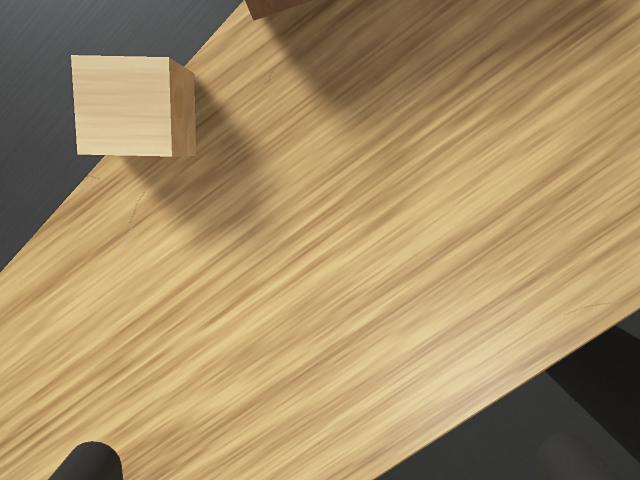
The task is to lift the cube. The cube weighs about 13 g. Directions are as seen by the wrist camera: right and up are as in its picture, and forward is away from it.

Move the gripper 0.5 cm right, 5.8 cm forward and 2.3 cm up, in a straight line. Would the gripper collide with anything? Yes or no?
No

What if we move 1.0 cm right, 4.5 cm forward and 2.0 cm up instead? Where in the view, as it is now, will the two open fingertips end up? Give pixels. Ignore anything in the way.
(212, 342) and (500, 337)

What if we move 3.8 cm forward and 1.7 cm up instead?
(175, 359) and (477, 354)
